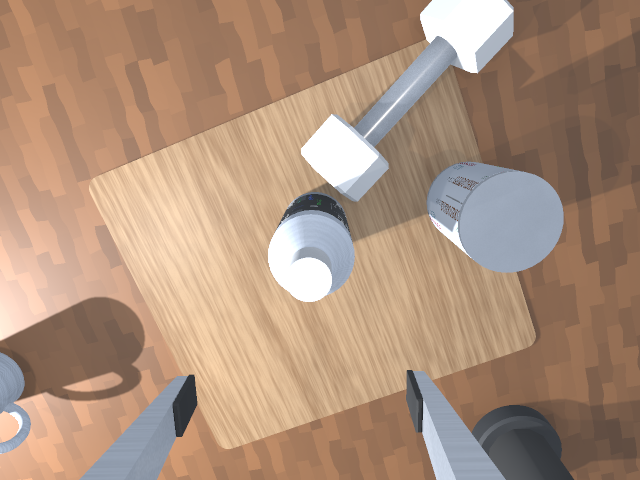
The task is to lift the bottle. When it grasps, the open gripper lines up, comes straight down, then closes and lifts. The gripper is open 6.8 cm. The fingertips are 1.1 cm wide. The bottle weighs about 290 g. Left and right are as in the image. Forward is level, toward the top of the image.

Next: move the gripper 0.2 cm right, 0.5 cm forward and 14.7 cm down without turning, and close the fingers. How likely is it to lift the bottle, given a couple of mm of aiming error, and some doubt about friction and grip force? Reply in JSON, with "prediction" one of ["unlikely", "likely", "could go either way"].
{"prediction": "could go either way"}
